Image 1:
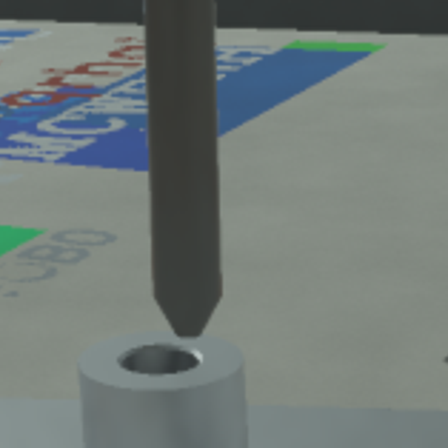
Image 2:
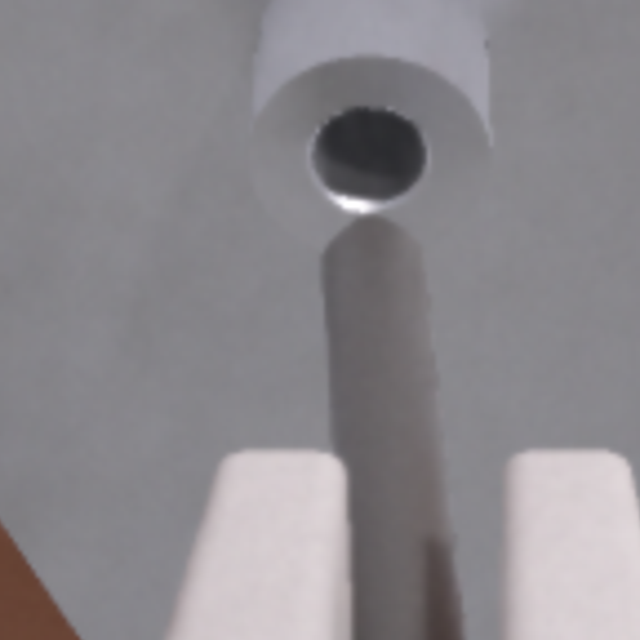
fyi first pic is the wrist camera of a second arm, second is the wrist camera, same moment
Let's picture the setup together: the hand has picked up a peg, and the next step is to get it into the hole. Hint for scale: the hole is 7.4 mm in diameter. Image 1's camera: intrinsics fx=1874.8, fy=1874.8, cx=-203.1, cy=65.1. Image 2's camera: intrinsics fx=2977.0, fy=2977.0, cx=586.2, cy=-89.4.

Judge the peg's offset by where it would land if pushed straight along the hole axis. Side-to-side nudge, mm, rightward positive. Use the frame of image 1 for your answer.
-2.8 mm

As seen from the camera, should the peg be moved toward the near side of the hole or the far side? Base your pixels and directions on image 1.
far

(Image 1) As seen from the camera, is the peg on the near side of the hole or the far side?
near

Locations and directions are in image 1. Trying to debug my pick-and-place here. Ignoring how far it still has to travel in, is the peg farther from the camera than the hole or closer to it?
Closer

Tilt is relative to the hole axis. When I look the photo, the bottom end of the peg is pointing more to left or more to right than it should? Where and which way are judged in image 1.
left

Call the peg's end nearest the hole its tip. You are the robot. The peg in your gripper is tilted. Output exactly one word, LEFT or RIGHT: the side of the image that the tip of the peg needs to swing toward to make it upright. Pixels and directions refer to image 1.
RIGHT

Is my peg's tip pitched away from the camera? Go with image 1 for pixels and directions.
No.

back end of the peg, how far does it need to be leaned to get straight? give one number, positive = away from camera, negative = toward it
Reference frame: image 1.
-3°

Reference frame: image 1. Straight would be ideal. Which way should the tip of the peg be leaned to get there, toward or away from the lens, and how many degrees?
Away from the lens, 3°
